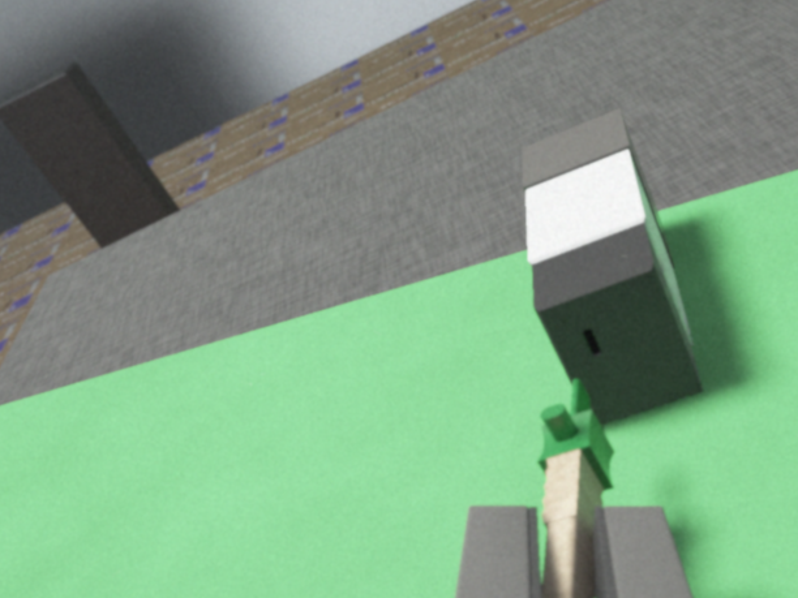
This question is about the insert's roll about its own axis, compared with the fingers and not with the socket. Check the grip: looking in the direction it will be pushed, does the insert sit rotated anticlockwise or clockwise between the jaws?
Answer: It sits rotated anticlockwise between the jaws.
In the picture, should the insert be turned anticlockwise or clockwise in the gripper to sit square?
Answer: clockwise
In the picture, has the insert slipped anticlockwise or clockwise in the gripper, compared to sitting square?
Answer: anticlockwise
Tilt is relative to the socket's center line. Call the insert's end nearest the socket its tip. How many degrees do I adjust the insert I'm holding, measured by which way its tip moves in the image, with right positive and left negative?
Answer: -6°
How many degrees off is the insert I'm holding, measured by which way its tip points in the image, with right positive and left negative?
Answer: 6°
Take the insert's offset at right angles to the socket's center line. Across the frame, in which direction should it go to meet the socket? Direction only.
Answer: right
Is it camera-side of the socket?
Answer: Yes.
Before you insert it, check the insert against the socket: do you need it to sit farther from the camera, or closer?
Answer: Farther
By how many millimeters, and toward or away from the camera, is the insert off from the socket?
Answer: 0.8 mm toward the camera.
